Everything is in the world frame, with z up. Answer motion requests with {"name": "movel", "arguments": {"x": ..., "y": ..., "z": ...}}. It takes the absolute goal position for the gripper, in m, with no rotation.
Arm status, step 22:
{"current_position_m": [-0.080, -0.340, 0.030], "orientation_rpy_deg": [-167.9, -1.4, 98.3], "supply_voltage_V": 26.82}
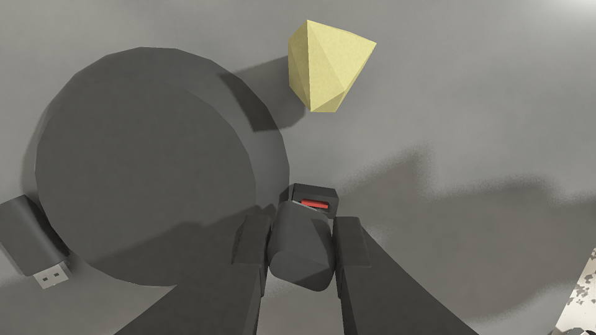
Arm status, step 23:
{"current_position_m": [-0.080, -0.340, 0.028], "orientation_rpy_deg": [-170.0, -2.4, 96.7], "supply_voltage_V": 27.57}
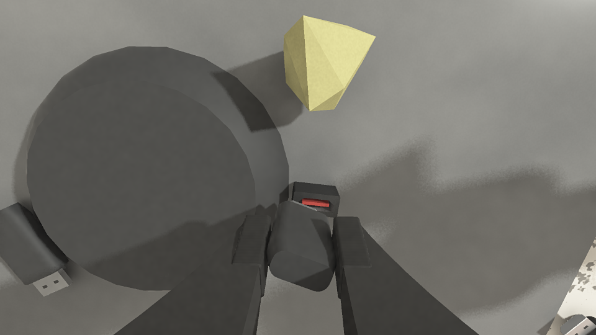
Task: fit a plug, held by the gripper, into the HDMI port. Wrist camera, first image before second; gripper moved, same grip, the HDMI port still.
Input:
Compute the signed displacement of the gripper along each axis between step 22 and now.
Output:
[0.000, 0.000, -0.002]
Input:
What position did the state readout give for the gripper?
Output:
[-0.080, -0.340, 0.028]
